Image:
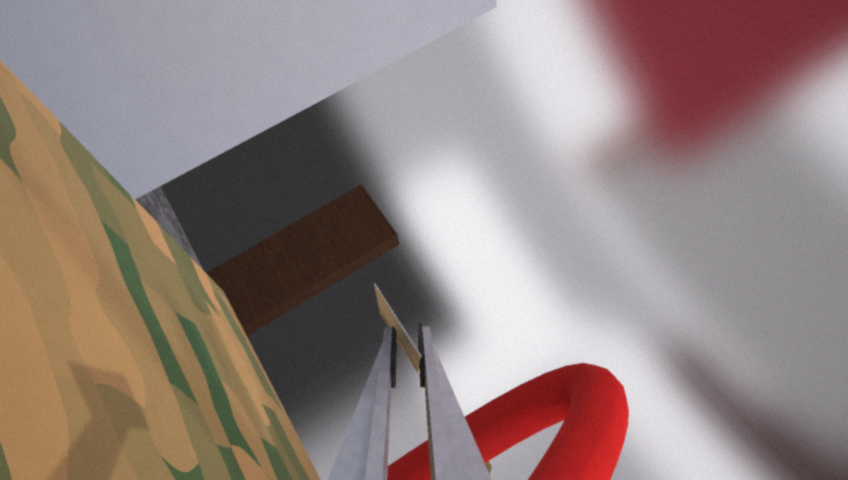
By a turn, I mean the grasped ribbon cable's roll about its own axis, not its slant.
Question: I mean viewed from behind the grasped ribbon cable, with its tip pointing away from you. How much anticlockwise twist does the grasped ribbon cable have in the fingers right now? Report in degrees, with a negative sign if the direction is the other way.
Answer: 32

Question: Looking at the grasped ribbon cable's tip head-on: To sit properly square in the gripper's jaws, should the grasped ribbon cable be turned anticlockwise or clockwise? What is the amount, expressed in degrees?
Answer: 32 degrees anticlockwise

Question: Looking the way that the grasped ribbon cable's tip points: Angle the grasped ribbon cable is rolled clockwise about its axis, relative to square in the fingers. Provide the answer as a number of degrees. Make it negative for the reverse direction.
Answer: -32

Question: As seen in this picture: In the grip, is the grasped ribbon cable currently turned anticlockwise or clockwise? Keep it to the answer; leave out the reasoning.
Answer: Anticlockwise
